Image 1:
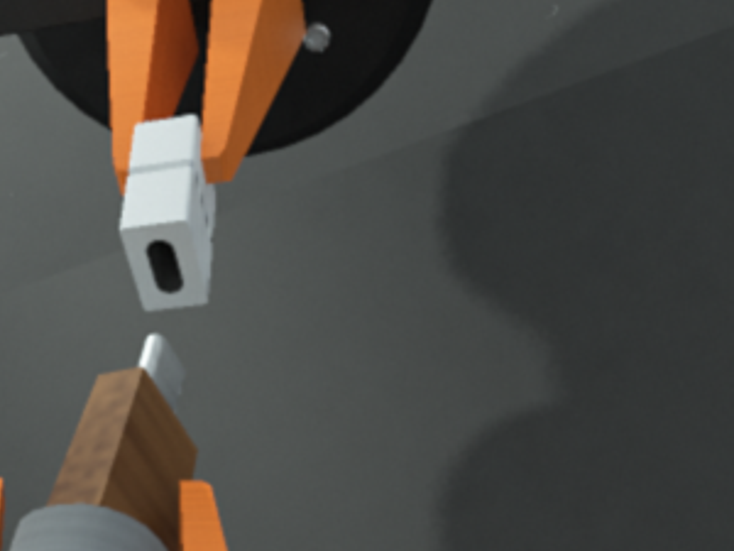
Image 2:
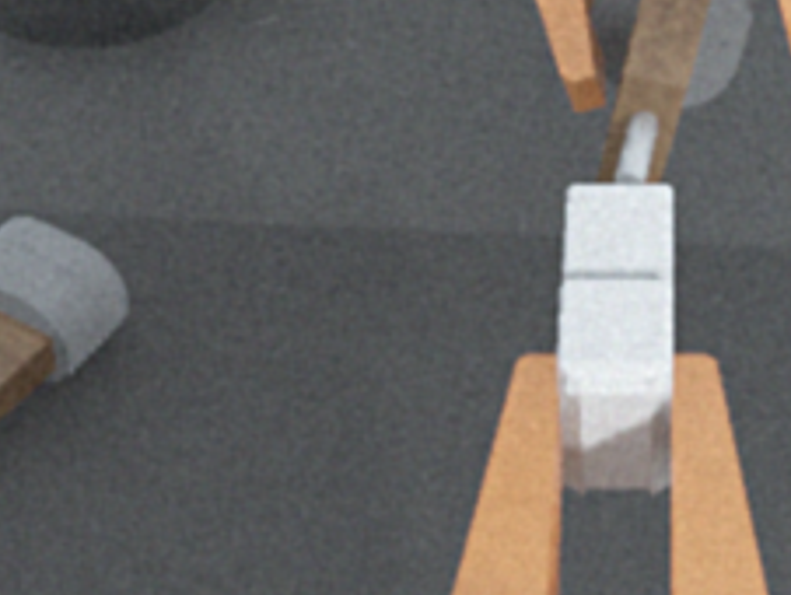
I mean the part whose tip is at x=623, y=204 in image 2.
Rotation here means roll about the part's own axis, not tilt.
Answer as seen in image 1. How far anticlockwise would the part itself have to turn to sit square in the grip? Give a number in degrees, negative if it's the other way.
-28.3
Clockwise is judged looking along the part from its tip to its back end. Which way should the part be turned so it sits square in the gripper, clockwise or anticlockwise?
anticlockwise
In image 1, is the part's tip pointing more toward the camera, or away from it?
away
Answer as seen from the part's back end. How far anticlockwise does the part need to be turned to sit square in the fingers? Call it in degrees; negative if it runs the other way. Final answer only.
-28.3
